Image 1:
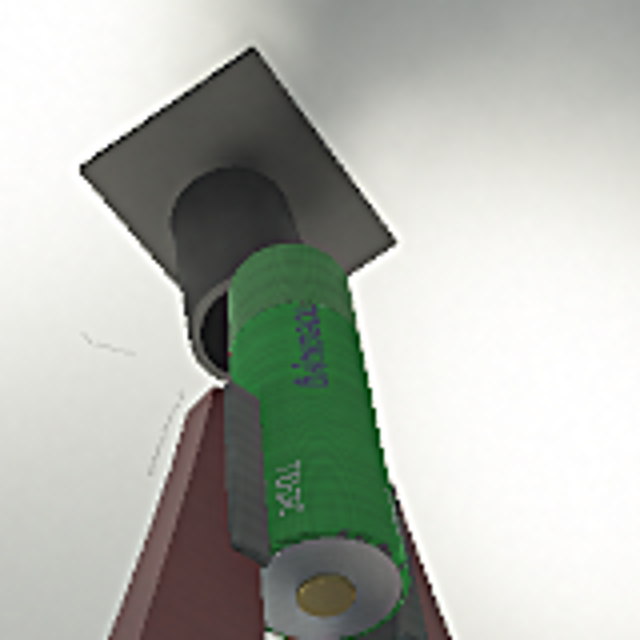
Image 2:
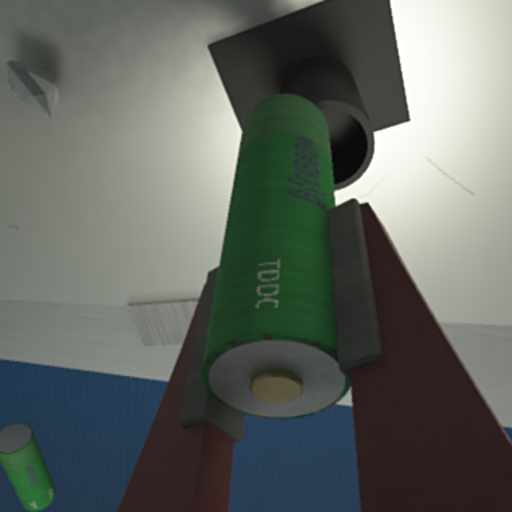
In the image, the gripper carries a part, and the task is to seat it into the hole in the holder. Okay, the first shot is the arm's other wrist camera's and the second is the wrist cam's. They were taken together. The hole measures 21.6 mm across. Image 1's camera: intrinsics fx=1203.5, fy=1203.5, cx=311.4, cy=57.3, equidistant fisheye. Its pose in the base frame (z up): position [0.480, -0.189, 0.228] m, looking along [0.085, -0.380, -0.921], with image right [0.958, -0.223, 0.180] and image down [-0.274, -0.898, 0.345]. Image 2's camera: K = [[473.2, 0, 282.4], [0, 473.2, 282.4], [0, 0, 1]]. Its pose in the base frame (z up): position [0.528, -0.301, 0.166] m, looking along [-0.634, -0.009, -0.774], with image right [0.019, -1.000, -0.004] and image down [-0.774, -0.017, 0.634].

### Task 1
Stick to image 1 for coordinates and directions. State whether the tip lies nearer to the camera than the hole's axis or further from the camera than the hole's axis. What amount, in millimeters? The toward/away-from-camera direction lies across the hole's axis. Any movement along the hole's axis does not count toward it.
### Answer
11 mm nearer
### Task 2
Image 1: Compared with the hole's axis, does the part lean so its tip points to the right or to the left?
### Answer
Right
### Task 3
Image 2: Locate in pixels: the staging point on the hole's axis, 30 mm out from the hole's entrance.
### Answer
(336, 206)
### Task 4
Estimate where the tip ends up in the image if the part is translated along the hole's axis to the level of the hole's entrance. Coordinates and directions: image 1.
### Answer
(281, 270)
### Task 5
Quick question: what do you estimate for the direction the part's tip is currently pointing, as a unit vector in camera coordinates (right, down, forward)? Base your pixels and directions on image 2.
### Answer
[0.02, -0.71, 0.71]
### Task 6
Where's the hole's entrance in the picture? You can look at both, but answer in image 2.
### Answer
(327, 149)
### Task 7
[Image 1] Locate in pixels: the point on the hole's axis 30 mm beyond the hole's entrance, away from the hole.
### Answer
(285, 431)
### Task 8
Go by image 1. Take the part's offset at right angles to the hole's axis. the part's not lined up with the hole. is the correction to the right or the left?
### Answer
to the left
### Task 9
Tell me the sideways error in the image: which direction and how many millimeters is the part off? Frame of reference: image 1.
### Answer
Right, 7 mm
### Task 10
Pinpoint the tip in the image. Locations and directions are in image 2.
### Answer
(285, 135)
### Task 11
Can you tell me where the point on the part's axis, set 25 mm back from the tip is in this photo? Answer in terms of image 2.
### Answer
(283, 195)
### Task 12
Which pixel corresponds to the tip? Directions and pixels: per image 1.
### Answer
(289, 295)
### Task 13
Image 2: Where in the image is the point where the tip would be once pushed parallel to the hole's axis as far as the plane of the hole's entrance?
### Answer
(285, 122)
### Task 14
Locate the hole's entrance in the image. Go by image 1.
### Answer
(259, 331)
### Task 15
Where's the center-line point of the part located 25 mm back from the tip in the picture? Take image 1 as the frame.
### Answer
(299, 381)
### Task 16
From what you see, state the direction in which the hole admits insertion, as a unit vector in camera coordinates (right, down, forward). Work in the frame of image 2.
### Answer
[0.00, -0.63, 0.77]
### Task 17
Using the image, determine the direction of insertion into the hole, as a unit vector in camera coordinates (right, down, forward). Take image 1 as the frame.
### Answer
[-0.18, -0.35, 0.92]
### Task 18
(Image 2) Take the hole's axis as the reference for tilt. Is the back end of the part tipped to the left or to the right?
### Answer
left
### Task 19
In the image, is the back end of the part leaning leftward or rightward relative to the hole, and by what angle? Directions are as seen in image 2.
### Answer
Leftward, 2°
